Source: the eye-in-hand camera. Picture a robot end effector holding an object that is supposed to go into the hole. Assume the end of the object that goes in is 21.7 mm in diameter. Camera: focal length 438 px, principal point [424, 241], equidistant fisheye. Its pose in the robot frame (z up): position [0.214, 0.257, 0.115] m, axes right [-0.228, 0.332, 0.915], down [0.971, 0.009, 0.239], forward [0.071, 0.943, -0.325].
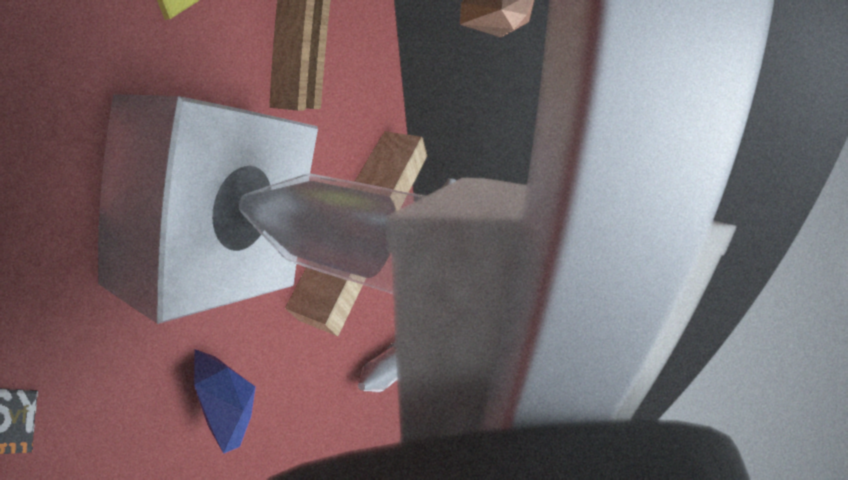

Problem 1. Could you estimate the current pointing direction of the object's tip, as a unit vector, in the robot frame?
[0.01, 0.01, -1.00]
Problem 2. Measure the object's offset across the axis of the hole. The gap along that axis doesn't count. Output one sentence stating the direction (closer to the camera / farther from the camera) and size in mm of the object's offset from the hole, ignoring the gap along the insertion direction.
The object is 1.7 mm closer to the camera.
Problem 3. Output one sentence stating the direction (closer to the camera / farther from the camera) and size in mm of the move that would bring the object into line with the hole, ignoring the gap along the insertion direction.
Move it 1.7 mm farther from the camera.
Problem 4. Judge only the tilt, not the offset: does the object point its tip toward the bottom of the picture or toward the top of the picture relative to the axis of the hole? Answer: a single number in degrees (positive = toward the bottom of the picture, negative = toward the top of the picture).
1
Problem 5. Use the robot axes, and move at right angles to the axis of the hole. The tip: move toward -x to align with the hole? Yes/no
no
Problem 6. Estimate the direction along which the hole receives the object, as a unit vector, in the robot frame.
[0.00, 0.00, -1.00]
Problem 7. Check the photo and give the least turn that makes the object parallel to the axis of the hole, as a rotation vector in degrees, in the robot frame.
[0, 1, 0]
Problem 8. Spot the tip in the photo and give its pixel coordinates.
[246, 203]
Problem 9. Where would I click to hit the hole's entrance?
[244, 208]
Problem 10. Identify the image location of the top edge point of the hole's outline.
[256, 167]
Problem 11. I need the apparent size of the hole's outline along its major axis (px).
87
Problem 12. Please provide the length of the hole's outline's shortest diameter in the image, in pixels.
57
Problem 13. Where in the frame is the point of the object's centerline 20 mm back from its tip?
[304, 218]
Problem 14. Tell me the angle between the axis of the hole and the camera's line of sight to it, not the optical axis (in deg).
47
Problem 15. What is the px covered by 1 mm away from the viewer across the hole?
2.5
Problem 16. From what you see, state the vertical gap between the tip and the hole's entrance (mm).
1.7
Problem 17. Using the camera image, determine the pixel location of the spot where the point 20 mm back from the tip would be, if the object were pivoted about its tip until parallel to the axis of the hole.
[305, 220]
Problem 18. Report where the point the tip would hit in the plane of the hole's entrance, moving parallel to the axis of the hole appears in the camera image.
[241, 202]
